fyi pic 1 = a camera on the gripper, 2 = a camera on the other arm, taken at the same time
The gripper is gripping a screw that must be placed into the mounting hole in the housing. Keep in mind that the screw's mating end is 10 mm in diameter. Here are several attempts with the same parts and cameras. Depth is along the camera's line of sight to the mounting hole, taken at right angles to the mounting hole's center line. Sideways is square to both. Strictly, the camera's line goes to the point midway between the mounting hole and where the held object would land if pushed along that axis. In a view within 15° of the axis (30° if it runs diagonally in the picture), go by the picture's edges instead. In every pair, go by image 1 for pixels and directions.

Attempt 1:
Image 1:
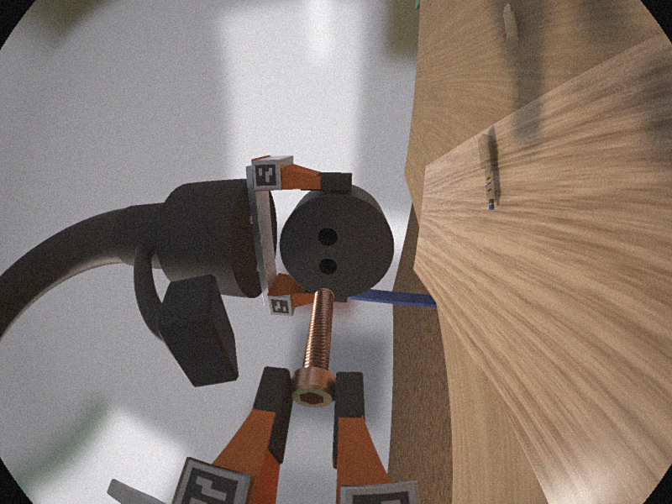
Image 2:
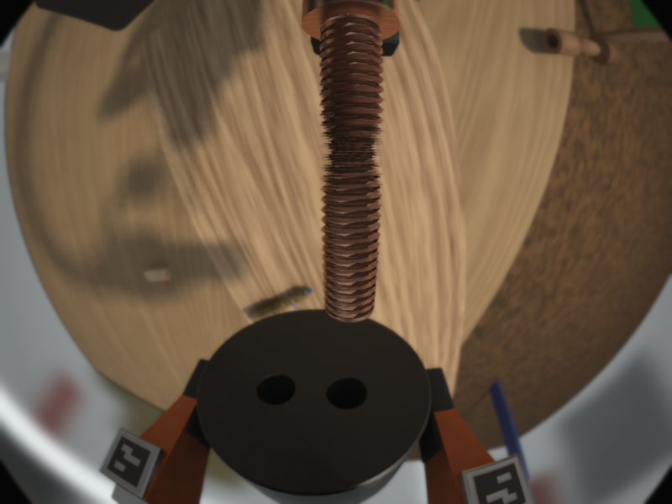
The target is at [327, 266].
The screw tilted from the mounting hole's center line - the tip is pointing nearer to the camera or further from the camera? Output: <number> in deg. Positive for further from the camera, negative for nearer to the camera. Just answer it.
0.0

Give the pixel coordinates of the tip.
[324, 295]

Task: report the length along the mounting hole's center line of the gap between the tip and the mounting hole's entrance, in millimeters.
29.2 mm

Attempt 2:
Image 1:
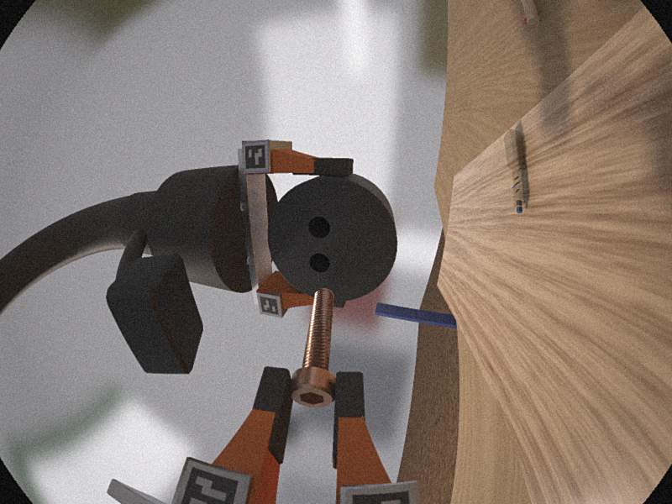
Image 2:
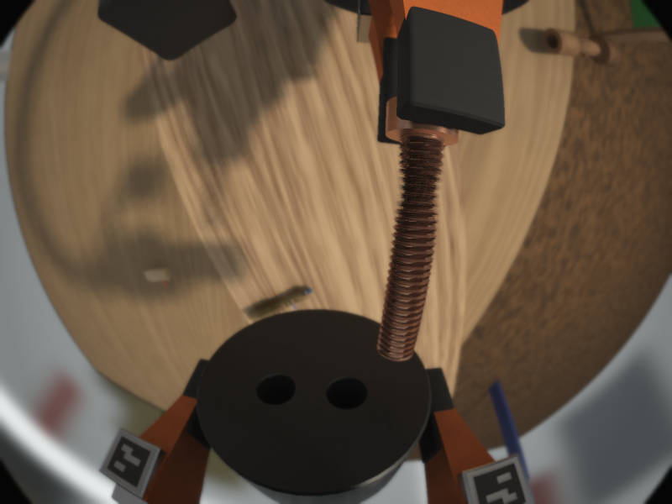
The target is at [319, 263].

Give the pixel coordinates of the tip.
[324, 295]

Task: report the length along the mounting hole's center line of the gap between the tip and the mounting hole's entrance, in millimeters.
11.5 mm
